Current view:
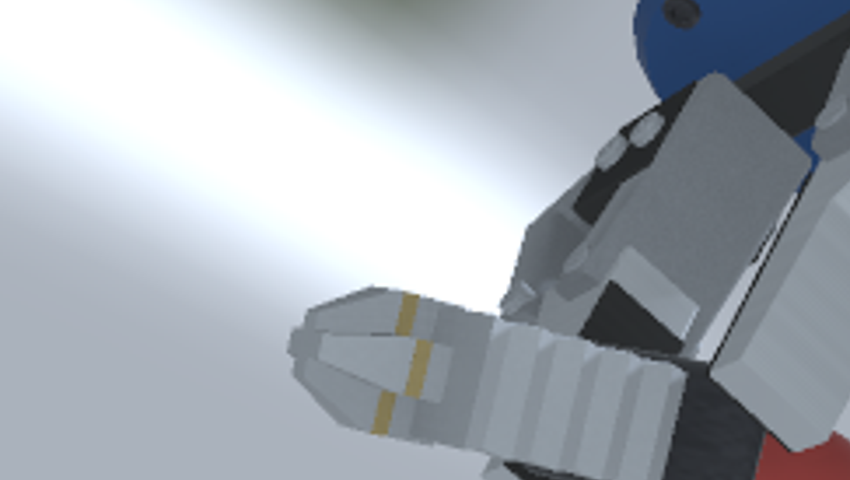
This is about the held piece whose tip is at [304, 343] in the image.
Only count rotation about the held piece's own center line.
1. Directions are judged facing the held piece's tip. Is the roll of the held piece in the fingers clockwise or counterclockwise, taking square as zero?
clockwise

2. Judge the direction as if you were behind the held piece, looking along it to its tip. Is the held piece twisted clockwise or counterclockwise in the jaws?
counterclockwise

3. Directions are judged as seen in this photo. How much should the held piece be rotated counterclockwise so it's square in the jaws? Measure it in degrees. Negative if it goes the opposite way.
22
